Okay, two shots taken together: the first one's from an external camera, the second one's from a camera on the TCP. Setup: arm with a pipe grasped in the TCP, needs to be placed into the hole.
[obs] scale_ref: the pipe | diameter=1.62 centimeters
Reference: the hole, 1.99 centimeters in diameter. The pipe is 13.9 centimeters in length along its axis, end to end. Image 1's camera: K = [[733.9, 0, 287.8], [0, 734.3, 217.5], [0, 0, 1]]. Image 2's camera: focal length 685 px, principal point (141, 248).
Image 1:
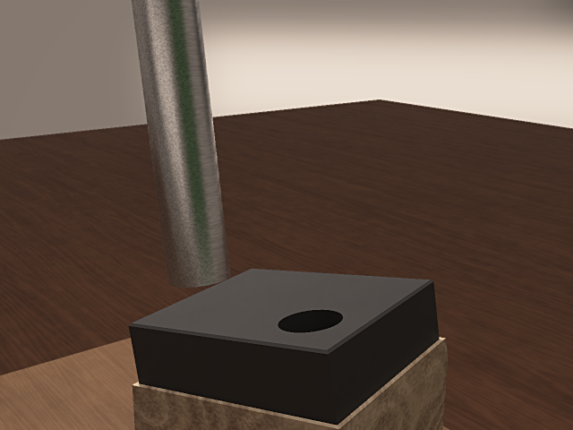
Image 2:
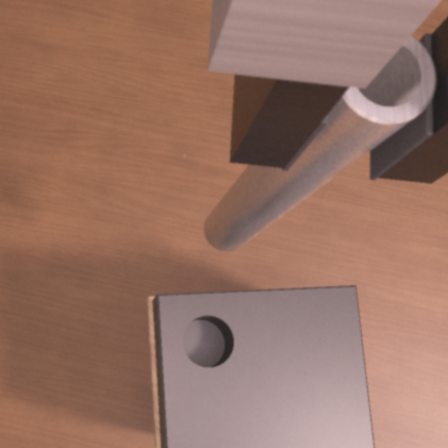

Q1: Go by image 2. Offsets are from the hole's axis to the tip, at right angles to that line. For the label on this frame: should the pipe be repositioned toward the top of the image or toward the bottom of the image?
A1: Bottom
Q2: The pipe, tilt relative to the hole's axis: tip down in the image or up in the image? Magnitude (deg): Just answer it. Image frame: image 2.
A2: up, 2 degrees
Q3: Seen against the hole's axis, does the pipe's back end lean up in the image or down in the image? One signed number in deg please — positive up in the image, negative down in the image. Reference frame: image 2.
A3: -2
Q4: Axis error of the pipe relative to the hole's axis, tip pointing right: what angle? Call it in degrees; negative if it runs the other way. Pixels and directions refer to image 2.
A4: 0
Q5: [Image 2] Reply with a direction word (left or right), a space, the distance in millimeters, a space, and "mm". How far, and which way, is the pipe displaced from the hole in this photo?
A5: right 3 mm
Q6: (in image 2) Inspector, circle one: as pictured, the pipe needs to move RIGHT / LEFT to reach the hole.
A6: Left
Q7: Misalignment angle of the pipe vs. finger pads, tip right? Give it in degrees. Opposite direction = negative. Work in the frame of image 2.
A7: 0
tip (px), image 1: (199, 279)
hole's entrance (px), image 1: (310, 320)
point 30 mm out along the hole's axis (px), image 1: (297, 224)
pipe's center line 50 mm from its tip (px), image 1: (175, 83)
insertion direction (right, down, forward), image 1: [0.13, 0.97, 0.19]
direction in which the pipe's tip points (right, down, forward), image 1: [0.10, 0.98, 0.16]
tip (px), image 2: (226, 229)
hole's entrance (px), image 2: (208, 341)
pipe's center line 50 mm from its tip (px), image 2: (258, 198)
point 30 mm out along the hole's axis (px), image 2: (222, 336)
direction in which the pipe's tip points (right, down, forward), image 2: [-0.06, 0.15, 0.99]
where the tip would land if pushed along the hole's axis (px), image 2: (214, 242)
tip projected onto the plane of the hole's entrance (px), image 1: (213, 367)
